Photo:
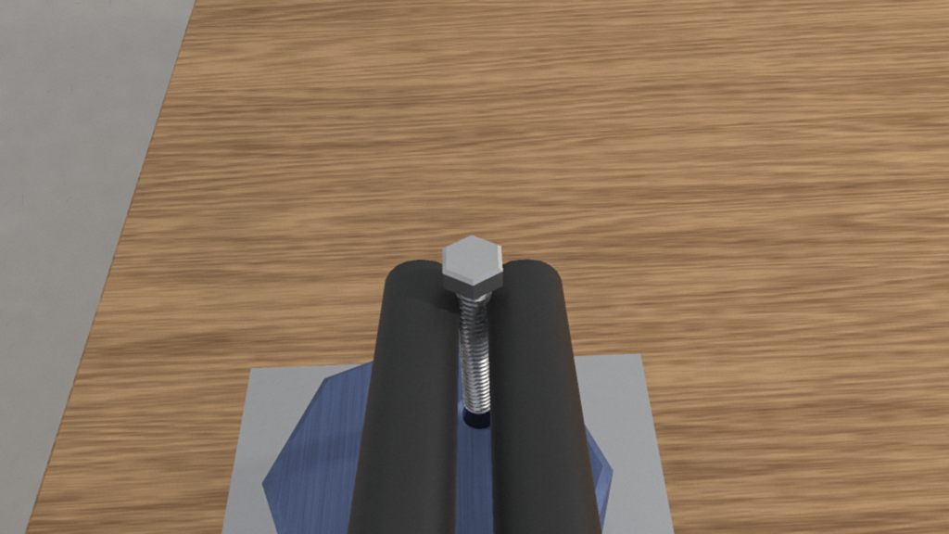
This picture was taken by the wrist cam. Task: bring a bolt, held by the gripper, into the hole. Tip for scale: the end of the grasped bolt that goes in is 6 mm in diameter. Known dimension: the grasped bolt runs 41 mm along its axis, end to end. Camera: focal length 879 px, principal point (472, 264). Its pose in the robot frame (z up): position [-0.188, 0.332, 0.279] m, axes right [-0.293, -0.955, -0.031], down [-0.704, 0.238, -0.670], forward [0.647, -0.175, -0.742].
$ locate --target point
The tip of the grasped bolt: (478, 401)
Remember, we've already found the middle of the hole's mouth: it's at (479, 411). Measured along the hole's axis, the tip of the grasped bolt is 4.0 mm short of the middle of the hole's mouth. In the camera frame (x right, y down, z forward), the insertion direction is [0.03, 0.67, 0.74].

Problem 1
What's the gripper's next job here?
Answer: It's lined up and straight, so guide it straight in.
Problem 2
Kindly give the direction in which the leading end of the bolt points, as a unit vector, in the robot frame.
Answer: [0.00, 0.00, -1.00]
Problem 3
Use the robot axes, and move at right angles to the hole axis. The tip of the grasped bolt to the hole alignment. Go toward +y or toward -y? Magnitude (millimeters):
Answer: -y, 0.1 mm
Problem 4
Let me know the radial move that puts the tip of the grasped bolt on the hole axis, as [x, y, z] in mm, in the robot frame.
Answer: [0.4, -0.1, 0.0]
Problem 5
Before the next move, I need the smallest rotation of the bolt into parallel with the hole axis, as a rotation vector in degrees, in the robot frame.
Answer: [0, 0, 0]
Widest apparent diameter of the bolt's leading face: 30 px
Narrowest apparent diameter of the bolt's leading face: 25 px
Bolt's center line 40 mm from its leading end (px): (472, 262)
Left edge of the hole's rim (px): (461, 411)
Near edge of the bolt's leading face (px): (479, 414)
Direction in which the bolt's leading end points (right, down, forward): [0.03, 0.67, 0.74]
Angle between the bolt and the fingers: 74.1°
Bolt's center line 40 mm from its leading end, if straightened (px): (472, 261)
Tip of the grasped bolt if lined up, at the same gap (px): (478, 399)
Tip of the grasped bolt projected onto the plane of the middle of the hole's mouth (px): (479, 412)
